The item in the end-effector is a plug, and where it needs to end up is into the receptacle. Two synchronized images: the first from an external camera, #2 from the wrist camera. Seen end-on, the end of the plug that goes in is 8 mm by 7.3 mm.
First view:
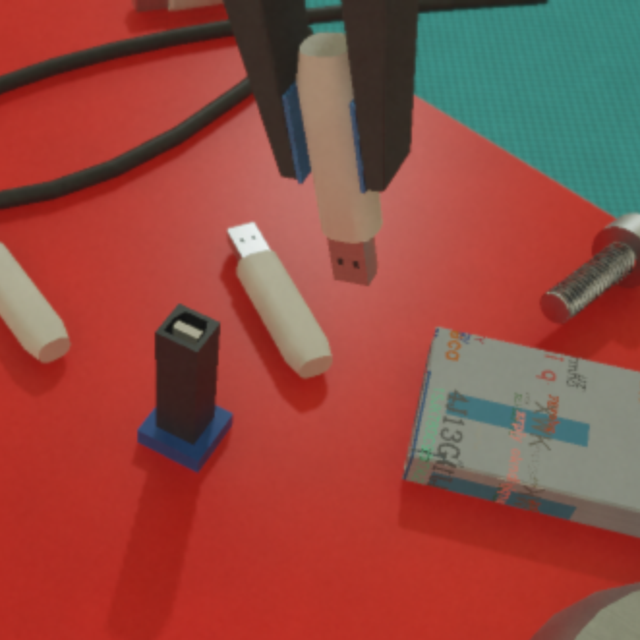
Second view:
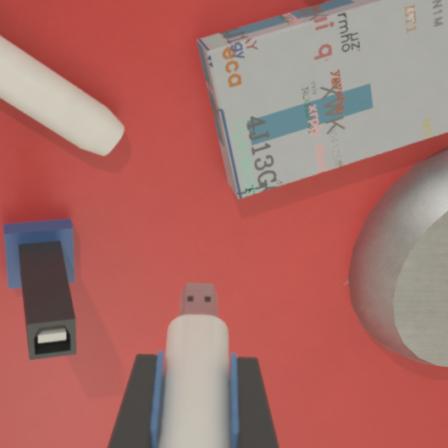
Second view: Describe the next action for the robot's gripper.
Swing the plug's back end 15° right, pivoting on its tip. Move the plug 33.6 mm left and 12.4 mm away from the camera. Then guide it straight in.
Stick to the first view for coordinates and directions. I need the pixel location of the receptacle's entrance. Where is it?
(187, 327)
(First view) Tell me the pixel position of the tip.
(358, 272)
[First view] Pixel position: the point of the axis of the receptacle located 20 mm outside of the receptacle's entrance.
(189, 262)
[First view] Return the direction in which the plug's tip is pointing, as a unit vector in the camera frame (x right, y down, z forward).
[0.23, 0.63, 0.75]
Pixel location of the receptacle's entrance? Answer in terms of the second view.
(52, 339)
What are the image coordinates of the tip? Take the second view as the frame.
(199, 296)
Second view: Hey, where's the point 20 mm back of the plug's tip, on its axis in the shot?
(197, 359)
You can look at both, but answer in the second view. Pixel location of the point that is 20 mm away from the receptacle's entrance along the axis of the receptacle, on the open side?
(61, 397)
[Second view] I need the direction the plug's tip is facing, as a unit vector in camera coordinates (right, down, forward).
[0.00, -0.49, 0.87]
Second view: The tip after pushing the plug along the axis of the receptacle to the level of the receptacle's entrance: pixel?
(181, 255)
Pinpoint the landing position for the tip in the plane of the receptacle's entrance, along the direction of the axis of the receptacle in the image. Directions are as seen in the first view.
(347, 325)
